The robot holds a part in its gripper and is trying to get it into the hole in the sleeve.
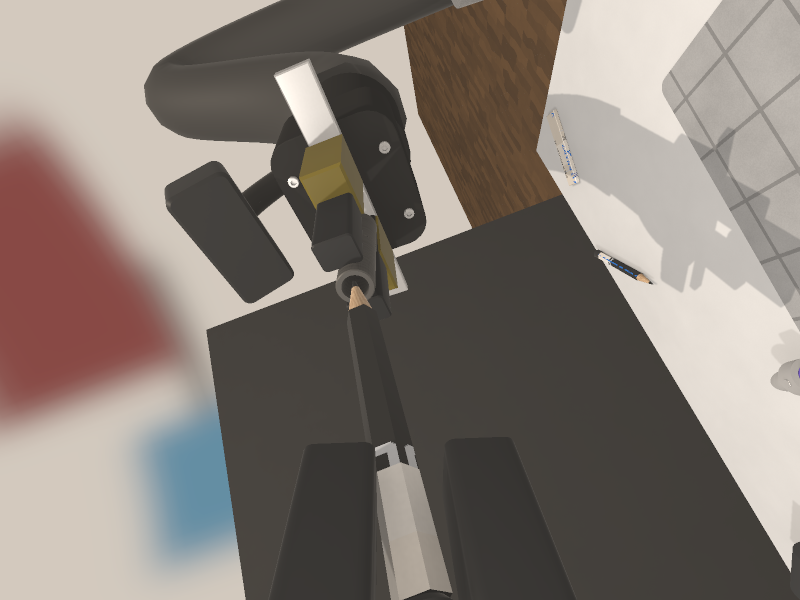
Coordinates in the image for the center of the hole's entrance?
(355, 287)
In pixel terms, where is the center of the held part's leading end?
(354, 281)
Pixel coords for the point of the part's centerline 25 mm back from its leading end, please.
(364, 330)
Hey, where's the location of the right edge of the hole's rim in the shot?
(369, 289)
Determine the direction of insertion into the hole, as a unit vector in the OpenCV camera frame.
[-0.04, -0.53, 0.85]
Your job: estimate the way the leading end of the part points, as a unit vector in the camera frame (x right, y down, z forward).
[-0.20, -0.54, 0.82]
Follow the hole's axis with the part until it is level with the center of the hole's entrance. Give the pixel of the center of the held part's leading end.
(355, 272)
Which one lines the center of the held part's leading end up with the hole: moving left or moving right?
Right
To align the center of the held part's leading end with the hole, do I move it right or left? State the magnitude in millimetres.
1 mm right
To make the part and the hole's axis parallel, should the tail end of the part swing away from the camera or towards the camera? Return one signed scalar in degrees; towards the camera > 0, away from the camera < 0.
+0.1
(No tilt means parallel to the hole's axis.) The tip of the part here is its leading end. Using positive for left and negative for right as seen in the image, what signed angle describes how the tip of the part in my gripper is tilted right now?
9.4°
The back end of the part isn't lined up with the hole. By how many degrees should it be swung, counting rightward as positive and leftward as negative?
-9.4°
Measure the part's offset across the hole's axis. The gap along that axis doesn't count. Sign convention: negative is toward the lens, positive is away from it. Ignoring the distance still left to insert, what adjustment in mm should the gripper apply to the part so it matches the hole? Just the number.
6
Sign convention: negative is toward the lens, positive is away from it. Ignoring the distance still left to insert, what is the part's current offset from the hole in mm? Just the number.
-6
